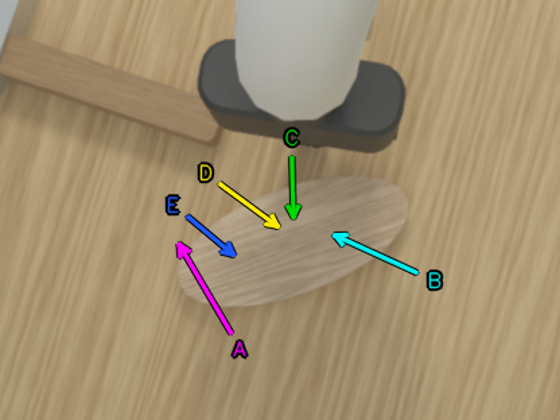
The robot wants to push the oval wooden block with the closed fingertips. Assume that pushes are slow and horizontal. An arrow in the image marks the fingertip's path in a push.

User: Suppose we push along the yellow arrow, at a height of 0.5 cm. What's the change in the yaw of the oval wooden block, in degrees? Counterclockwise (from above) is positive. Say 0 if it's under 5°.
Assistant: 0
